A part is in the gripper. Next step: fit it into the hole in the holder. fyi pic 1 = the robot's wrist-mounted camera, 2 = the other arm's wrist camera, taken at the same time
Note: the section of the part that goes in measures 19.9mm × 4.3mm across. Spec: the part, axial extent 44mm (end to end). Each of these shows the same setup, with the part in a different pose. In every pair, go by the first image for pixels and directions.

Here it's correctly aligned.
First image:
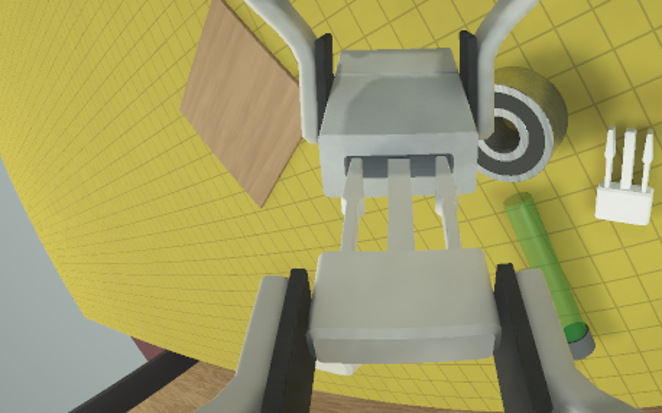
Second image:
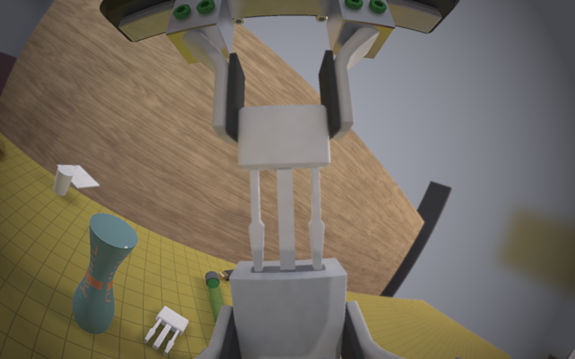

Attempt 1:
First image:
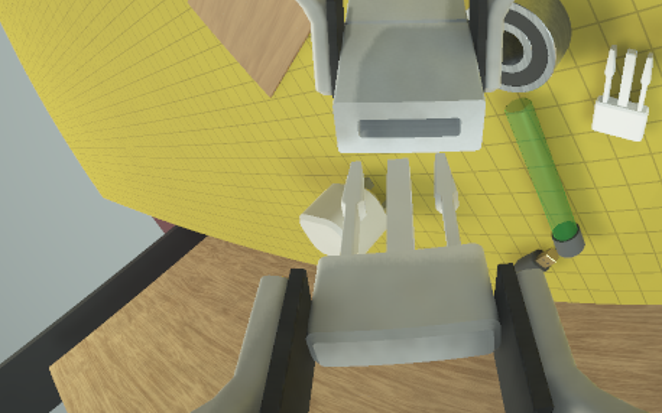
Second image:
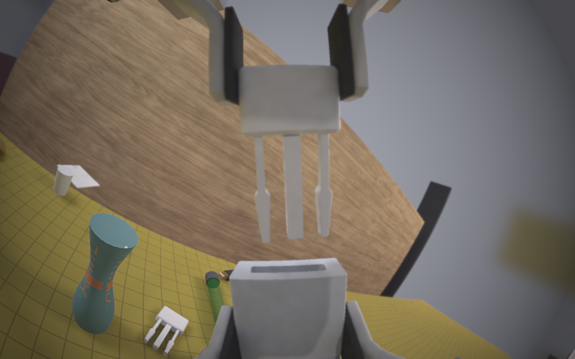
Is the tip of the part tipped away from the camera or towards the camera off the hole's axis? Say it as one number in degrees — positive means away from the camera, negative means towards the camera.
+15

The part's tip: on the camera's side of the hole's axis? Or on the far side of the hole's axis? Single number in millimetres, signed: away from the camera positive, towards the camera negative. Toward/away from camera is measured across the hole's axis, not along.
+1.6

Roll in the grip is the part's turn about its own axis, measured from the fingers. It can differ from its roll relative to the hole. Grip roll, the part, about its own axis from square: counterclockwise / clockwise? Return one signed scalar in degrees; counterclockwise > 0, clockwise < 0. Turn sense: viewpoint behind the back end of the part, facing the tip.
+5

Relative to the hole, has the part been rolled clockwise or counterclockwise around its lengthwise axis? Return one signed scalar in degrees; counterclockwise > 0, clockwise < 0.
+5
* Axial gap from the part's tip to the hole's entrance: 9.0 mm

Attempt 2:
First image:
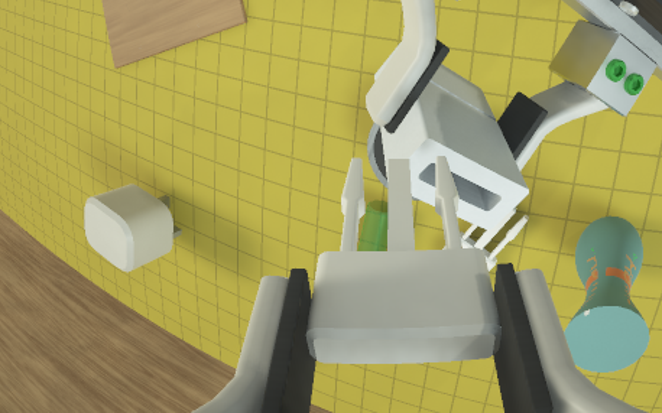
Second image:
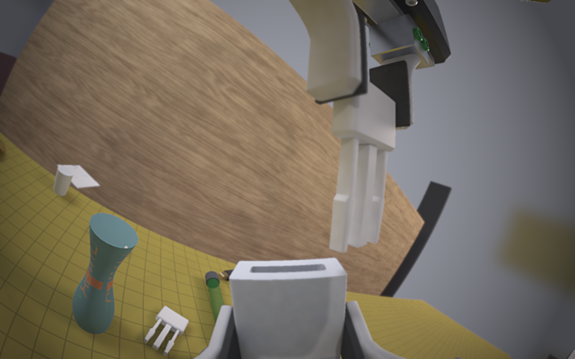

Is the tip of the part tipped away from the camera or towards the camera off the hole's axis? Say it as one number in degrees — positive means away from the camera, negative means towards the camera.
+7

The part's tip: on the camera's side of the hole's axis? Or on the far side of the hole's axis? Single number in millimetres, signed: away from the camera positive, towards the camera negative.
-15.0

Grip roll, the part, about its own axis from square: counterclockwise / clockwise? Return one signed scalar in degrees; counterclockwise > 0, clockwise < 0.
0

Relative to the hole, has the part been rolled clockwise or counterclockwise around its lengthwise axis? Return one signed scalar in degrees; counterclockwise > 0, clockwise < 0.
+37
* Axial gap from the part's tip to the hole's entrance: 6.0 mm

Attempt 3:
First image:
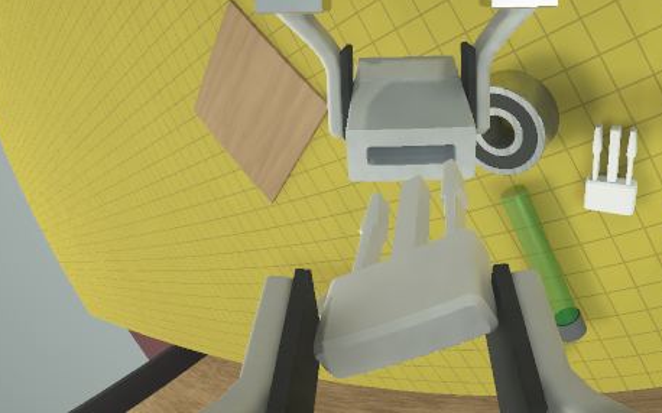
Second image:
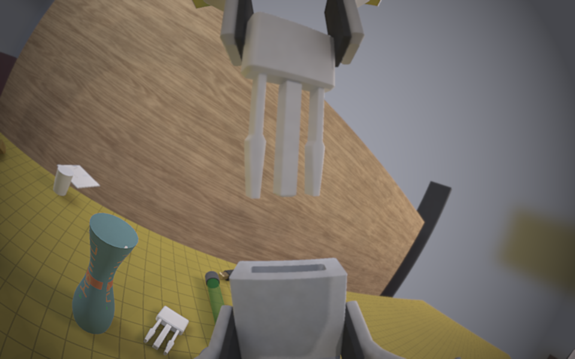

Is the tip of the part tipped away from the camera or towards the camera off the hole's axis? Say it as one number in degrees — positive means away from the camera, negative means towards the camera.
+7

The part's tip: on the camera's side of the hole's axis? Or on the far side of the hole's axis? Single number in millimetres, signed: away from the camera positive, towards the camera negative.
-5.6

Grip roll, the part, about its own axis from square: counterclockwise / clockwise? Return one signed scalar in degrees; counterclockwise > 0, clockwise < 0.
+28

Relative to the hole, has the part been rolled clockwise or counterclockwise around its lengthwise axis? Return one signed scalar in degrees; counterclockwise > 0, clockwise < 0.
+28
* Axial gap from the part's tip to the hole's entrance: 20.6 mm

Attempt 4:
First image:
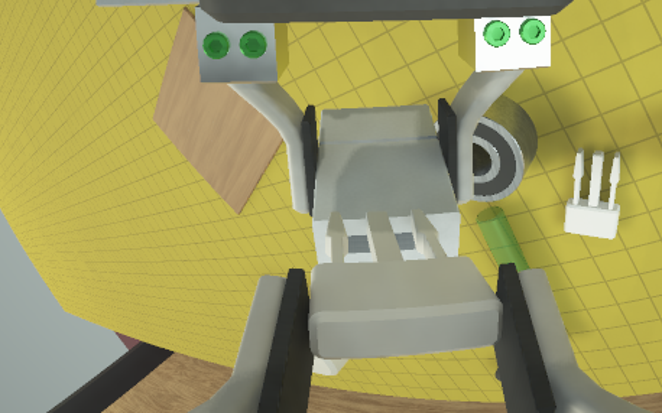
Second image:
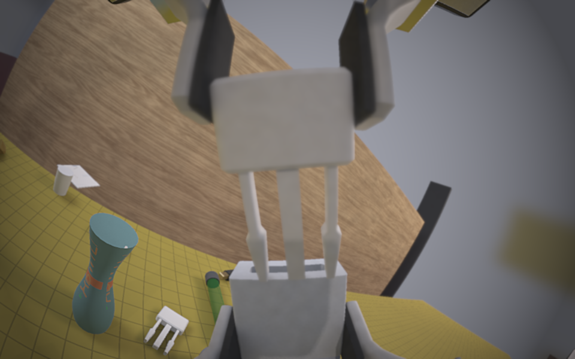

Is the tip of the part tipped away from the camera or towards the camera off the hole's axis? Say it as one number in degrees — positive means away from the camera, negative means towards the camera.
+22

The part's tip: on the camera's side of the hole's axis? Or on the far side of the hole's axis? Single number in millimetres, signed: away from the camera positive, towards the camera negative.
-7.6

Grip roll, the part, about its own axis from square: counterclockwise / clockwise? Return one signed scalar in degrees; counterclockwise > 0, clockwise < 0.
-1

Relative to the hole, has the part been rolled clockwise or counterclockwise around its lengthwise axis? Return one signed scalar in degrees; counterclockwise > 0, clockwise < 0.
-3
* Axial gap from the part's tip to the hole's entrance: 1.3 mm

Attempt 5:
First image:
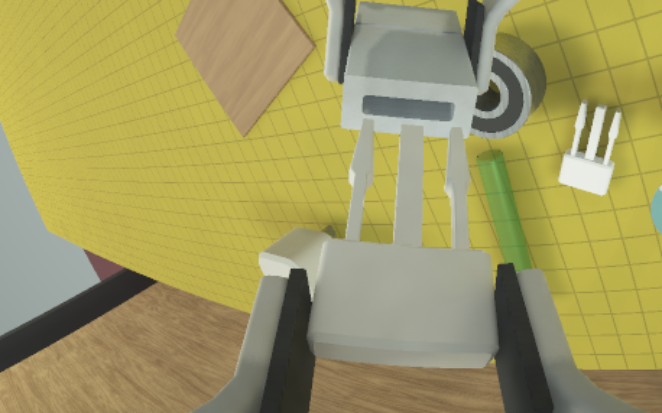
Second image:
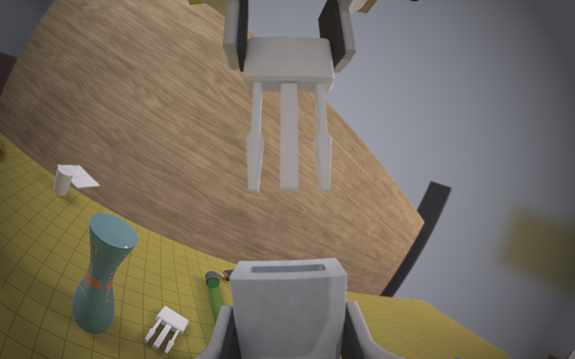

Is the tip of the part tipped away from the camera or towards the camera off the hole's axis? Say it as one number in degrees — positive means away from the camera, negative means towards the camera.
-8

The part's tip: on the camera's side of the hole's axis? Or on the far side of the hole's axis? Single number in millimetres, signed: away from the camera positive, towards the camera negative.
-8.6

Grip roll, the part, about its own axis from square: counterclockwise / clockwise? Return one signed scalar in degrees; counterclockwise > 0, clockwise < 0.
-6

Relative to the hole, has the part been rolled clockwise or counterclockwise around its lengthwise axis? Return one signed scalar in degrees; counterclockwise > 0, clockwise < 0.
+1
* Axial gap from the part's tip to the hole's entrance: 21.7 mm
